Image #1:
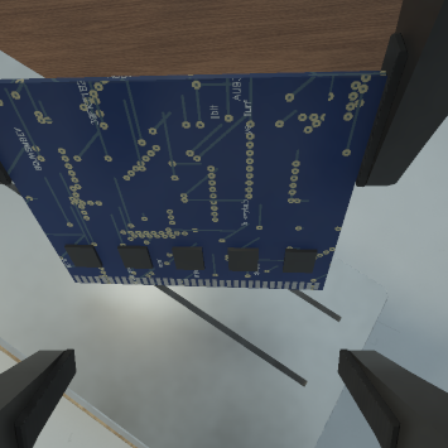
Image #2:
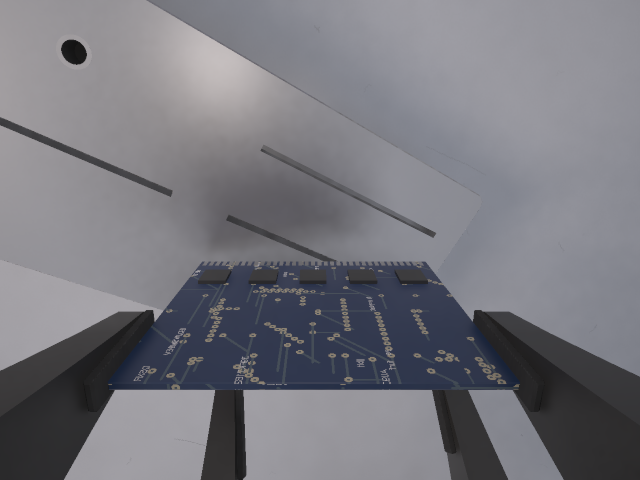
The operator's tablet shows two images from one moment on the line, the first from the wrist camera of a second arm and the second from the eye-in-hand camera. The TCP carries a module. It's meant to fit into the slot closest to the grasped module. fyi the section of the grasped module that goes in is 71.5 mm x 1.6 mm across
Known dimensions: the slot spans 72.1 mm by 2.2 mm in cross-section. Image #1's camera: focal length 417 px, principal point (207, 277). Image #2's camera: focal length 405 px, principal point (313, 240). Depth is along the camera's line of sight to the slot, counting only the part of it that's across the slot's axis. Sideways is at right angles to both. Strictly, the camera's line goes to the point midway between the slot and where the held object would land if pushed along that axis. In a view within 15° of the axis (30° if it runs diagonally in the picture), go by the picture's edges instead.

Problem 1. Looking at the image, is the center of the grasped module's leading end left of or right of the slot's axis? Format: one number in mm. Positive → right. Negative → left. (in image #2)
-3.1
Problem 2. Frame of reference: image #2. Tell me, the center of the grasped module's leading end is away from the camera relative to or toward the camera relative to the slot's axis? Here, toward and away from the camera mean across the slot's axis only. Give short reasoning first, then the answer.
Image #2: leading end at (313, 263), slot at (320, 257)
Image #1: leading end at (195, 284), slot at (207, 317)
Let g be the gap along the axis, d the offset away from image #2's camera, and s the offset to the right in image #2
s ≈ -3.1 mm
In image #2 it looks 0.8 mm out along the axis: 0.49 g + 0.87 d + 0.02 s = 0.8
In image #1 it looks 7.7 mm out along the axis: 0.36 g - 0.72 d + 0.59 s = 7.7
Solving: g = 13.4 mm, d = -6.5 mm
Final answer: Toward
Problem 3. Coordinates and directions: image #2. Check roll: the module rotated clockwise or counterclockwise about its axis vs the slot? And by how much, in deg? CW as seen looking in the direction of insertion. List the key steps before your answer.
Across its leading end, its midline runs from (207, 263) to (420, 263)
Matched to the slot, that would run from (216, 213) to (404, 309)
So it's rolled about 29° counterclockwise
Final answer: Counterclockwise, 29°
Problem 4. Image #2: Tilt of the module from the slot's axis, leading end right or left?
Right
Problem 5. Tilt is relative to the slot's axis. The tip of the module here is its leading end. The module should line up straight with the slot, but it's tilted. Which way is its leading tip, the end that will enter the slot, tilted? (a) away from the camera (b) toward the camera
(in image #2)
a
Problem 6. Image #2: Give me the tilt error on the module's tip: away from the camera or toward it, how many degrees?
Away from the camera, 12°
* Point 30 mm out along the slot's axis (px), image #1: (222, 276)
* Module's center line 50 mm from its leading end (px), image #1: (170, 141)
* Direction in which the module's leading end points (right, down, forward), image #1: [0.07, 0.55, 0.83]
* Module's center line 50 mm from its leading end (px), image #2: (313, 347)
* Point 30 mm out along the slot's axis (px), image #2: (344, 301)
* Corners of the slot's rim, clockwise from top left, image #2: (231, 215), (398, 287), (395, 291), (228, 221)
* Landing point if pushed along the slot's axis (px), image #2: (305, 246)
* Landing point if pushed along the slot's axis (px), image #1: (191, 301)
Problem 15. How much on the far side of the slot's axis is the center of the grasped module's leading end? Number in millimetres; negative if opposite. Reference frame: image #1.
3.4
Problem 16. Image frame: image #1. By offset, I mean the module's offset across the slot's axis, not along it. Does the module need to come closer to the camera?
Yes.
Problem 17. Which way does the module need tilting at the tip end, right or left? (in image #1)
Left
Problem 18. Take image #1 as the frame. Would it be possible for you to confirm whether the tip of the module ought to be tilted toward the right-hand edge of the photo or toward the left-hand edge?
It ought to be tilted toward the left-hand edge.
